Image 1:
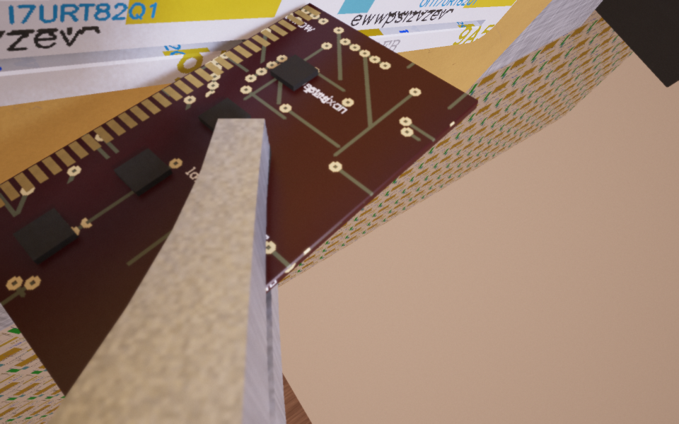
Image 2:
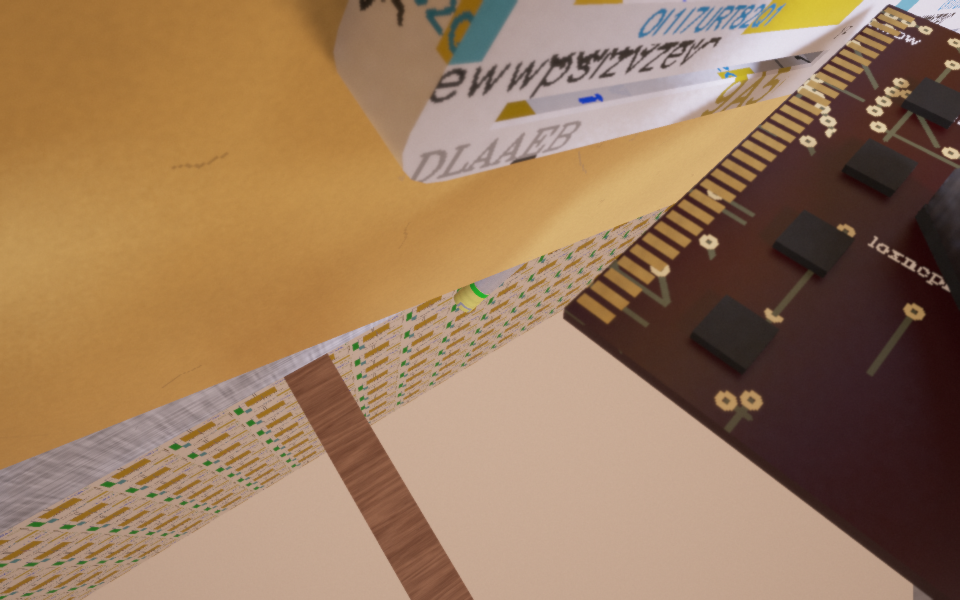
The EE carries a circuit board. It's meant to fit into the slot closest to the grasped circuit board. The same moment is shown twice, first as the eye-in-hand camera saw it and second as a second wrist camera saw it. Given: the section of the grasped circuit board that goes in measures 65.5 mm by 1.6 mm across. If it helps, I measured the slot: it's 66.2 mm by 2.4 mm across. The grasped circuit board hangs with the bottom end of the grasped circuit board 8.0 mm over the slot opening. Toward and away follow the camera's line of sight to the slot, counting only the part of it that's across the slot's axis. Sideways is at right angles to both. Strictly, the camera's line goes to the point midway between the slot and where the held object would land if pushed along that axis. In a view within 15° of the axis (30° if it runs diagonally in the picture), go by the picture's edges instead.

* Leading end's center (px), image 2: (751, 133)
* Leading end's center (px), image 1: (159, 94)
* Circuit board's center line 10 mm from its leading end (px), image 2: (835, 179)
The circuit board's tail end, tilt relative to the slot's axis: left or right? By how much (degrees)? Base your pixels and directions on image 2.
19° right
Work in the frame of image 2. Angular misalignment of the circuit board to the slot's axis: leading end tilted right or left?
Left
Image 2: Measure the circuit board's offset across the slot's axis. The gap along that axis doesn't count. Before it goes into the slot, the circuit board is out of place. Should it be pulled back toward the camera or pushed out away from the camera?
Pulled back
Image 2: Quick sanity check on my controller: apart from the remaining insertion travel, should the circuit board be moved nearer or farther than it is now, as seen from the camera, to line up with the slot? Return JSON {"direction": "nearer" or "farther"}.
{"direction": "nearer"}
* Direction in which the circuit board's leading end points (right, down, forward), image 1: [-0.72, -0.57, 0.39]
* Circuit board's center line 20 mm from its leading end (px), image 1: (241, 162)
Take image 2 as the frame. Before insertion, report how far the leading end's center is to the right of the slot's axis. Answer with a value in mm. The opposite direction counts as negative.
0
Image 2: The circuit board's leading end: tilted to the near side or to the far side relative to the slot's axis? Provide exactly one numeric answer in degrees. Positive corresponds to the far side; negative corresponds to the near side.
3
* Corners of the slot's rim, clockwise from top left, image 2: (512, 105), (824, 52), (811, 64), (498, 125)
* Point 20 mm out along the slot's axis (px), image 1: (189, 154)
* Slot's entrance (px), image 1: (129, 56)
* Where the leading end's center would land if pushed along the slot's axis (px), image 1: (136, 57)
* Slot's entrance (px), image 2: (704, 79)
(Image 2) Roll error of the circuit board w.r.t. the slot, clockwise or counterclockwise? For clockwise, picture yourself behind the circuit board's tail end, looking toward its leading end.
Counterclockwise
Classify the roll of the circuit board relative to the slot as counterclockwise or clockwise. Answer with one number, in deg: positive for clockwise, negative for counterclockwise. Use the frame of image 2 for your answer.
-20
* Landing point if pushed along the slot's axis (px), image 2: (707, 80)
